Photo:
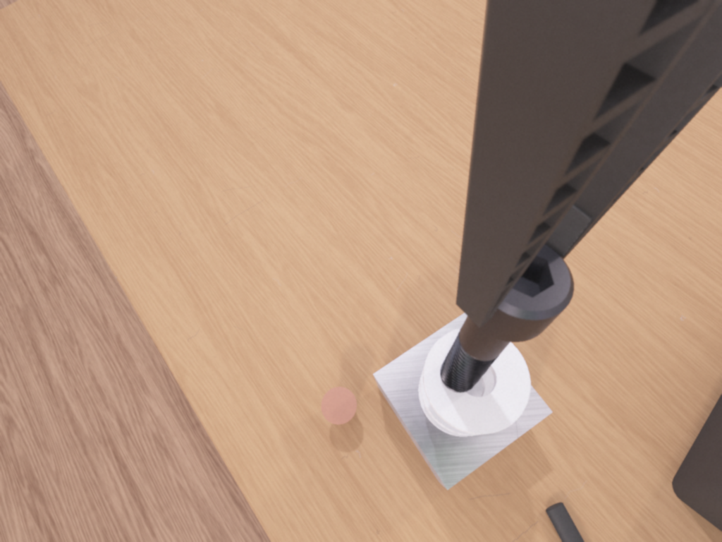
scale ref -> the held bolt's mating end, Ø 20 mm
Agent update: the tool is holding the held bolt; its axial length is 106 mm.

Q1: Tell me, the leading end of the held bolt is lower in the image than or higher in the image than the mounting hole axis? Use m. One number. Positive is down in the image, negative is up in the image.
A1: -0.001
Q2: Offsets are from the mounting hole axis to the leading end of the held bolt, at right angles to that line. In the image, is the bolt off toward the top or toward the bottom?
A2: Top
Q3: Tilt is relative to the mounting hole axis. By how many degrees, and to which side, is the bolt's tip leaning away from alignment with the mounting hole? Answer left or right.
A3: 5 degrees, left
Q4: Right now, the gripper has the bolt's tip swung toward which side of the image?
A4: Left
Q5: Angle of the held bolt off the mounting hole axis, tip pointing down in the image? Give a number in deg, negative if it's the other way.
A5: 8
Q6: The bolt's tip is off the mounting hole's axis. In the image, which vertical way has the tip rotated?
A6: Down
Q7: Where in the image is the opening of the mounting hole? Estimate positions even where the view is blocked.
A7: [477, 377]
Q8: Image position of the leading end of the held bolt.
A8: [457, 375]
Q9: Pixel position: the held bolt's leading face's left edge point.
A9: [440, 374]
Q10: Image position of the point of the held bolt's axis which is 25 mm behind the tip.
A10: [468, 359]
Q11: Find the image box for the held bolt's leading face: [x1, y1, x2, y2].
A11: [440, 359, 474, 392]
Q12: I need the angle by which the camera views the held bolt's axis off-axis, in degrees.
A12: 21 degrees
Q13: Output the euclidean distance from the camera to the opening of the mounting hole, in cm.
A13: 23.5 cm
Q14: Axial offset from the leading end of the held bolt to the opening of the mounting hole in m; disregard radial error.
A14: Hard to tell when looking along the axis: about 0.000 to 0.016 m. A side view would help.
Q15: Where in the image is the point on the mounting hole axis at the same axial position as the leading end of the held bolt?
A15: [477, 376]
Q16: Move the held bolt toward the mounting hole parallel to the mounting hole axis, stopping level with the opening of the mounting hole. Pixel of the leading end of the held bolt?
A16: [457, 375]
